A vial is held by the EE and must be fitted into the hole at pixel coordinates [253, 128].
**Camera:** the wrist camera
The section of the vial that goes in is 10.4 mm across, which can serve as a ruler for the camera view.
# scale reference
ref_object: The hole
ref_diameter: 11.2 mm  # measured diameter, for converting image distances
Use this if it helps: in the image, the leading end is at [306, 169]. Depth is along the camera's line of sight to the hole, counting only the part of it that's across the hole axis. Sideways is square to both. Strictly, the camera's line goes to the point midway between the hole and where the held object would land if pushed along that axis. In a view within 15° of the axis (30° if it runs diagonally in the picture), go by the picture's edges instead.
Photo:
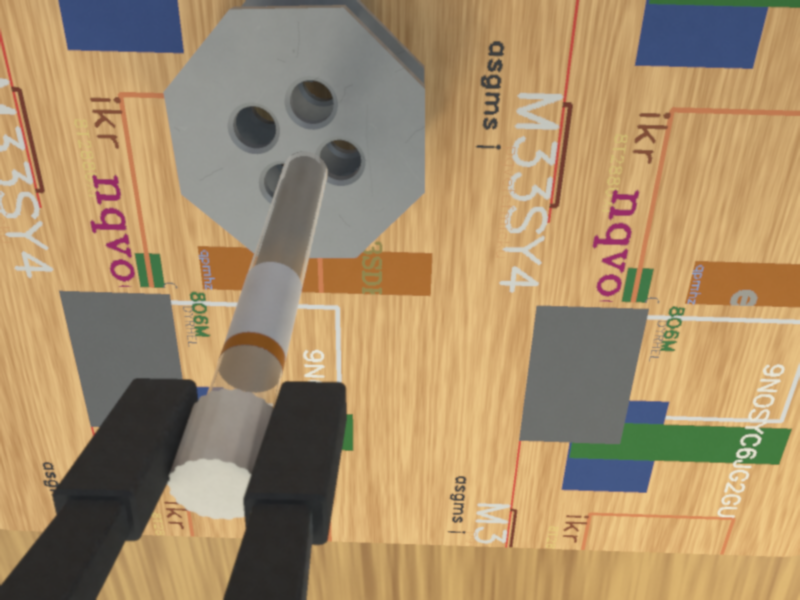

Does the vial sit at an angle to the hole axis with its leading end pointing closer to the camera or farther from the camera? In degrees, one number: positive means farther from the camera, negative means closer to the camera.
-7
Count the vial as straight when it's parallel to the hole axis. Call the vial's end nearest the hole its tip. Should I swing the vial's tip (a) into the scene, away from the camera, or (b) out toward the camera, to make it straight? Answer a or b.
a
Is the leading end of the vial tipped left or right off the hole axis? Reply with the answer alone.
Left
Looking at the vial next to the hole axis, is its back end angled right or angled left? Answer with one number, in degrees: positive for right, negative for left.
+4
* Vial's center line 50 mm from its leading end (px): [270, 298]
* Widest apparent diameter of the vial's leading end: 40 px
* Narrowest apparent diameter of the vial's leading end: 35 px
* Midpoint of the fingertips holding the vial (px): [240, 400]
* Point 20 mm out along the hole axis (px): [236, 153]
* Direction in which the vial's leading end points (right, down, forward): [0.03, -0.61, 0.79]
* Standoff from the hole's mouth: 21 mm
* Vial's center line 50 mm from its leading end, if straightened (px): [267, 264]
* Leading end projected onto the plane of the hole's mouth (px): [316, 143]
